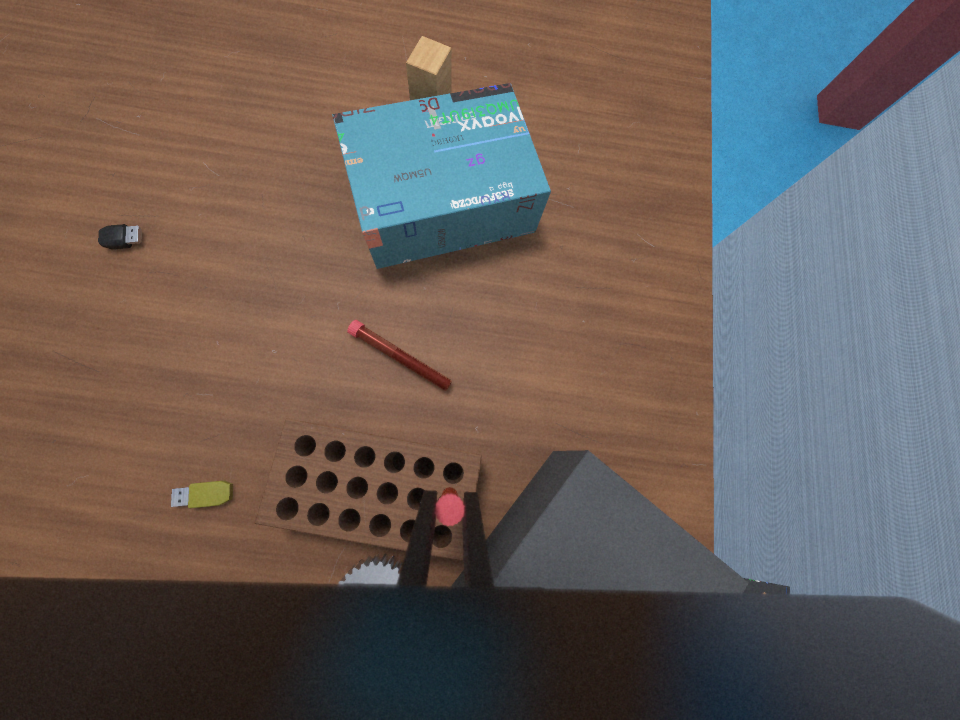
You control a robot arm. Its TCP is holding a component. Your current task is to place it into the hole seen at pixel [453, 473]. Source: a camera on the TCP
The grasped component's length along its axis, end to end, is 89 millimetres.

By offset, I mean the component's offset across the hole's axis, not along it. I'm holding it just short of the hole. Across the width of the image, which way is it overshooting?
To the left.

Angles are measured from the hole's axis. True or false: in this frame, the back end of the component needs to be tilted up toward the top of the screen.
False

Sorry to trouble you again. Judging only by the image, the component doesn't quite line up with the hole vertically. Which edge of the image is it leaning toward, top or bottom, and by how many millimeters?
Bottom, 13.2 mm

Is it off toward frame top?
No

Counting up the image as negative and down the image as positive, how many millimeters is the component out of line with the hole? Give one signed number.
+13.2 mm
